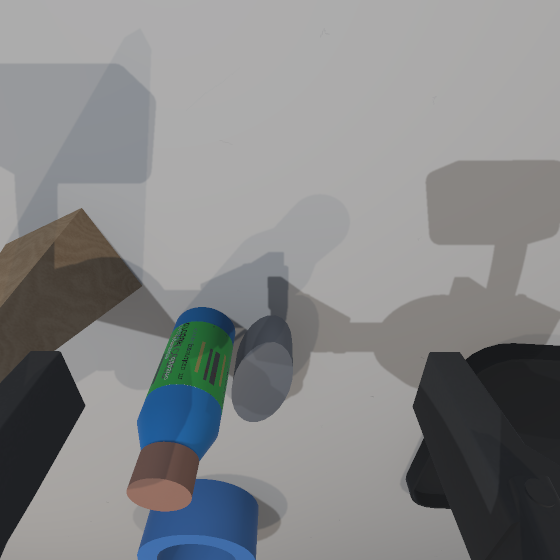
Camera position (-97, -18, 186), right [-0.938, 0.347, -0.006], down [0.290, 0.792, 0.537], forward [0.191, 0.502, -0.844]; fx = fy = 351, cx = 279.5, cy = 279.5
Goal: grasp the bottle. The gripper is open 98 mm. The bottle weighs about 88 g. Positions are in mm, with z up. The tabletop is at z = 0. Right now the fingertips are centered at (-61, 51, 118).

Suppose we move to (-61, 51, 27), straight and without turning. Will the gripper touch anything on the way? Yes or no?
No

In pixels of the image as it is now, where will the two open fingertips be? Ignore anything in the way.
(164, 239) and (360, 240)

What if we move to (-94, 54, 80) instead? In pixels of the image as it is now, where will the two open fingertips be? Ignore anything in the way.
(206, 283) and (478, 283)

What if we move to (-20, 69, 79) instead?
(66, 358) and (296, 359)

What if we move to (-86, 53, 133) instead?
(135, 409) and (551, 410)

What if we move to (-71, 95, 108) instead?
(188, 430) and (456, 431)
